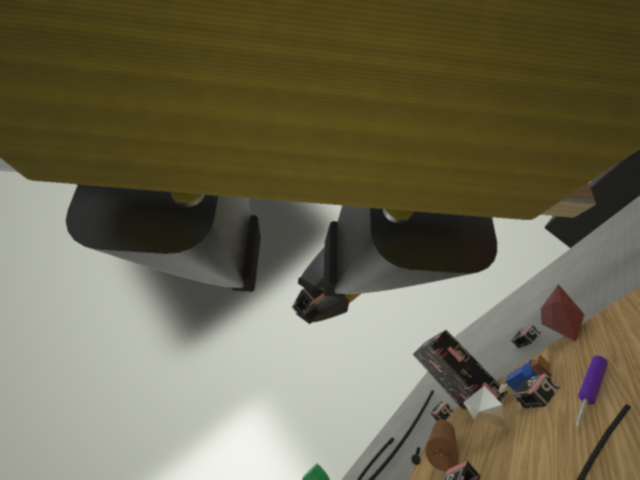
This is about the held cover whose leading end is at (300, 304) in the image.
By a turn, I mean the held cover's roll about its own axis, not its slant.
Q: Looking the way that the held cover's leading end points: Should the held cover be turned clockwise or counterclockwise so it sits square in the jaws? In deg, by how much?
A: 21 degrees clockwise
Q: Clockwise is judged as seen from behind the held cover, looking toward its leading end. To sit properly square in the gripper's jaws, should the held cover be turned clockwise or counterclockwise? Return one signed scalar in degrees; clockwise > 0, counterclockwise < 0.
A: 21
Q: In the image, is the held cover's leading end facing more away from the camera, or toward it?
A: Toward
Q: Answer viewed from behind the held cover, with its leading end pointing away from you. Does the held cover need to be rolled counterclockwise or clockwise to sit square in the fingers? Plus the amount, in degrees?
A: 21 degrees clockwise
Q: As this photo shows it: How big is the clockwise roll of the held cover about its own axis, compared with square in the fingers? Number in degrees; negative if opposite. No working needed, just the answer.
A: 21
